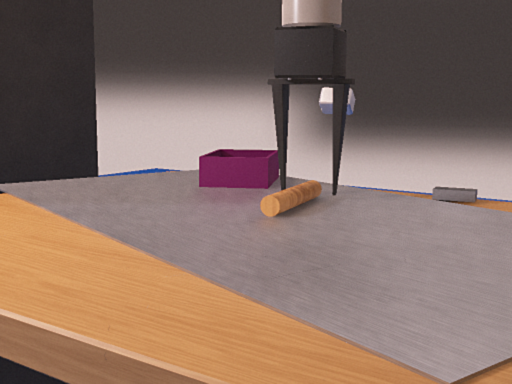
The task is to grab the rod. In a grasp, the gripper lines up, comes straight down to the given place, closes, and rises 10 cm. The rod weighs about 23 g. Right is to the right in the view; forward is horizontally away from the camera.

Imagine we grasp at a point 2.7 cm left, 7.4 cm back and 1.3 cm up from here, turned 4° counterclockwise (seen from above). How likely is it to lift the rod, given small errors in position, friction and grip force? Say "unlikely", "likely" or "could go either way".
unlikely
